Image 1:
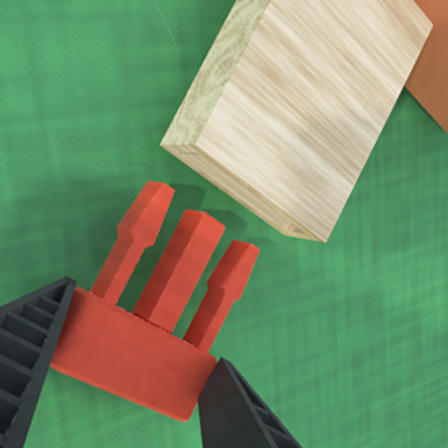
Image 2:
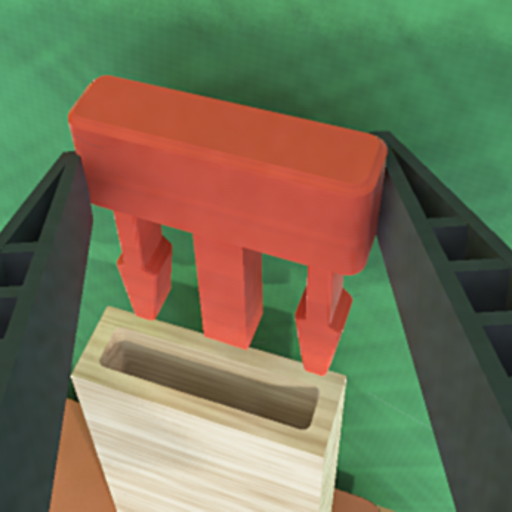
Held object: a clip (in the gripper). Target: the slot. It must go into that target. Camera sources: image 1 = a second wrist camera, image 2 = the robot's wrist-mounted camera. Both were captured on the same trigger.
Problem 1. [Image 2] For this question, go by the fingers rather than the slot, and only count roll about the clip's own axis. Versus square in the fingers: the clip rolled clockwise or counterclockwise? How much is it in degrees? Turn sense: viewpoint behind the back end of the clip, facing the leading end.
24° clockwise

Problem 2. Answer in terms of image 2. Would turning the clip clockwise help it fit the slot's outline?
No.

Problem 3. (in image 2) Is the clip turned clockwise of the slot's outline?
Yes.

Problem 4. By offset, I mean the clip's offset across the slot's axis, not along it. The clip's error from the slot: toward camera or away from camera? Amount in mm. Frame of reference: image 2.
Away from camera, 3.9 mm.

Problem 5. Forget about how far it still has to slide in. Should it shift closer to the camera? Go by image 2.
Yes
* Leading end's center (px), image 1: [206, 217]
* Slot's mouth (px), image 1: [245, 195]
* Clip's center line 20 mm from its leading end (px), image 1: [166, 294]
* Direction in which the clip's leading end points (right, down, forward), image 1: [0.46, -0.88, 0.08]
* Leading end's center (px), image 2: [234, 326]
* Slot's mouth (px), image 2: [206, 375]
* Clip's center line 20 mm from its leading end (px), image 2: [228, 248]
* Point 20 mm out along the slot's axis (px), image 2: [198, 305]
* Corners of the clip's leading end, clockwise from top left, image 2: [152, 280], [338, 337], [325, 377], [133, 315]
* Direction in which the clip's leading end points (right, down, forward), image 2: [0.07, 0.70, 0.71]
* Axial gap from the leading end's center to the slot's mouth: 7.8 mm
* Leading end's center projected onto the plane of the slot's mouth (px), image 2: [235, 352]
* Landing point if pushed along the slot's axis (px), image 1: [221, 187]
